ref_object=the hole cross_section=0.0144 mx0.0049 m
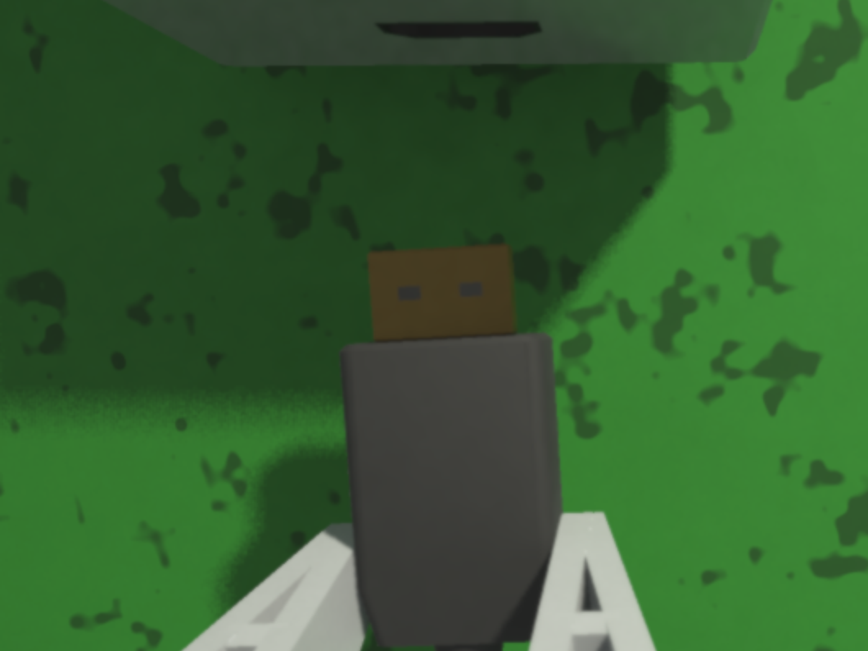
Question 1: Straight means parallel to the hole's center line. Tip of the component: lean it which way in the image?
Right
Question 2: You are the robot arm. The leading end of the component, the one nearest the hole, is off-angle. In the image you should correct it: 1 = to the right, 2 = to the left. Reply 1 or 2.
1
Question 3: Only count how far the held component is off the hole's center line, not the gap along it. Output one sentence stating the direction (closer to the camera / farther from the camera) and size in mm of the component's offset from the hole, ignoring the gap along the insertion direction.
The component is 2.5 mm farther from the camera.
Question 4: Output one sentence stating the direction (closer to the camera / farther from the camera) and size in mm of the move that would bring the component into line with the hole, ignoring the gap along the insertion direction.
Move it 2.5 mm closer to the camera.
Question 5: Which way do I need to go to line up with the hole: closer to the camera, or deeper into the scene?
Closer to the camera.
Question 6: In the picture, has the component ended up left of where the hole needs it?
Yes
